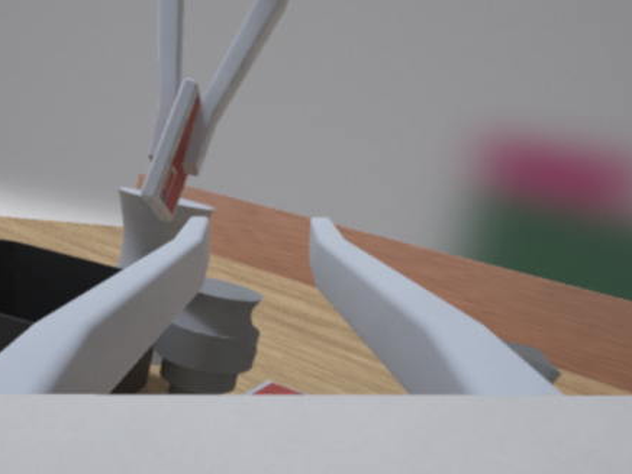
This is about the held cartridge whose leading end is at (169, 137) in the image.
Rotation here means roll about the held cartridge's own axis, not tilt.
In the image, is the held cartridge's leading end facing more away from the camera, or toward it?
toward
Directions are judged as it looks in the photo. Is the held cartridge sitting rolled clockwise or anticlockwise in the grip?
clockwise
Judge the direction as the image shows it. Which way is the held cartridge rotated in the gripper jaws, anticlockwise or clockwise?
clockwise
